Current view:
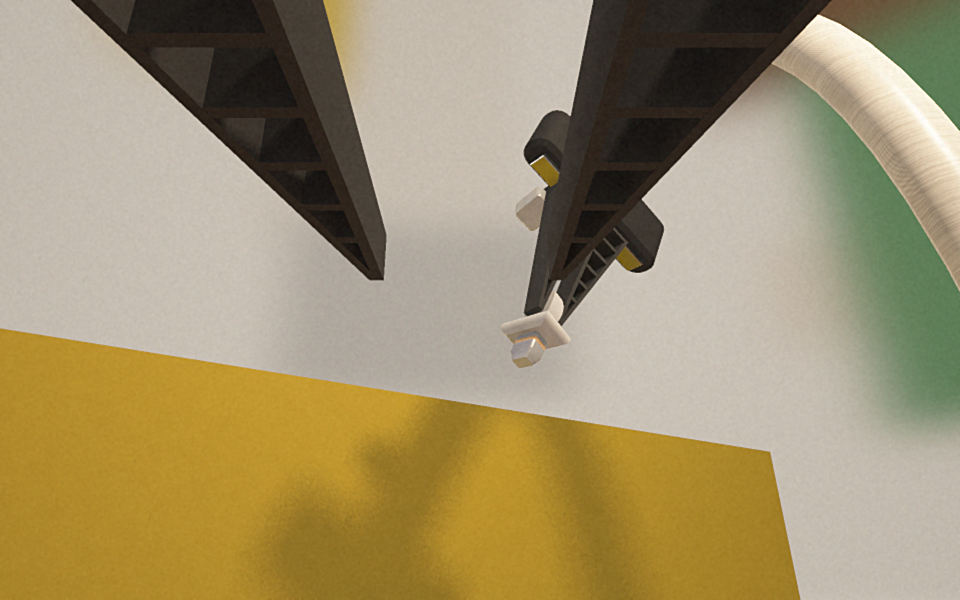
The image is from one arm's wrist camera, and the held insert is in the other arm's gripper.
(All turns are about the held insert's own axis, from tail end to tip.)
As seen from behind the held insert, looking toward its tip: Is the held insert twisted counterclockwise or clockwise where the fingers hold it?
counterclockwise
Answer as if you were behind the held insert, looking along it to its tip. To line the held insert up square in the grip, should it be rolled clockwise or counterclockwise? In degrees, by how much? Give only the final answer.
clockwise, 7.5°
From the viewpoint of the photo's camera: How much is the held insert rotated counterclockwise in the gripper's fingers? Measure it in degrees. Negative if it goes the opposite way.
-7.5
